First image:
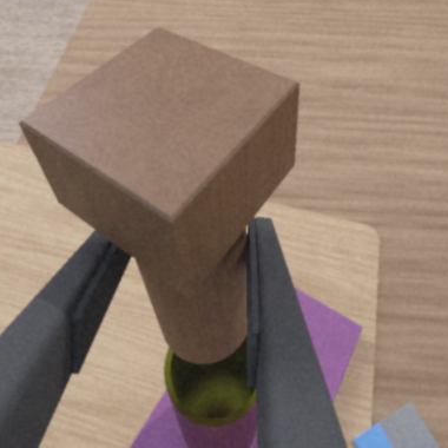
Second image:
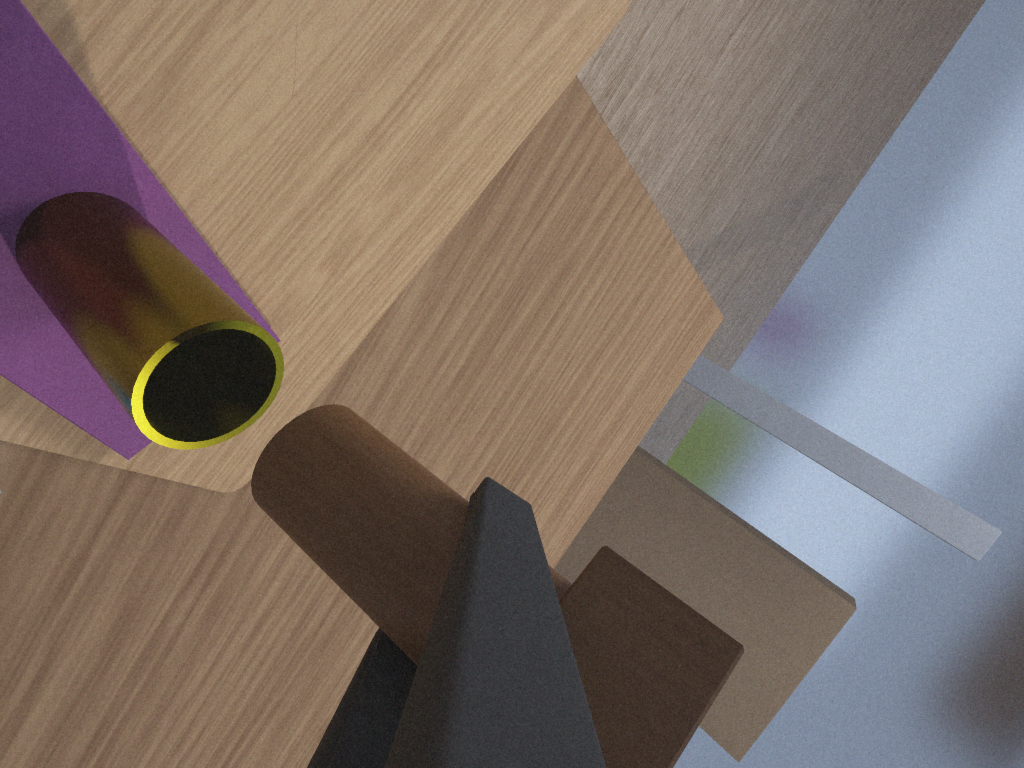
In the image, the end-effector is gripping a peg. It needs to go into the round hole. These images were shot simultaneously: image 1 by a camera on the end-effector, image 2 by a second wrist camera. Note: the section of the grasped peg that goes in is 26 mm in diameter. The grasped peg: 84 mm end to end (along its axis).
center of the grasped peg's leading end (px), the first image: [205, 314]
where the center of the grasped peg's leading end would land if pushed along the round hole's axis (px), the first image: [209, 350]
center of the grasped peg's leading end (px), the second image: [310, 459]
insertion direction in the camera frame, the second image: [-0.71, -0.52, 0.47]
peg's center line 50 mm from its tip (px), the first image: [185, 214]
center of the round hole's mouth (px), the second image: [214, 387]
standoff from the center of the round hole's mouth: 3.1 cm
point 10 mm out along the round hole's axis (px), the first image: [214, 355]
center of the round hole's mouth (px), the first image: [215, 365]
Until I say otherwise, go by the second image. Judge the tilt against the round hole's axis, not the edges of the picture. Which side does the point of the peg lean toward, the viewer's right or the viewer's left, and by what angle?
The viewer's left, 4°
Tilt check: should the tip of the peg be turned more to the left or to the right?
right
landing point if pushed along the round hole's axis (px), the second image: [236, 381]
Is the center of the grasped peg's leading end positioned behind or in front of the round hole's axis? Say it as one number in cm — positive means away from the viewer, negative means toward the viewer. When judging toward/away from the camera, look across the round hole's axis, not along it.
0.3
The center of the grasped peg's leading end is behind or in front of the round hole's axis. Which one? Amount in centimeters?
behind, 0.3 cm
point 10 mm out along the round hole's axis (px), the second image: [236, 411]
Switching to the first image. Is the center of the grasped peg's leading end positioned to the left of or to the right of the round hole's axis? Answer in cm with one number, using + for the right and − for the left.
-0.1
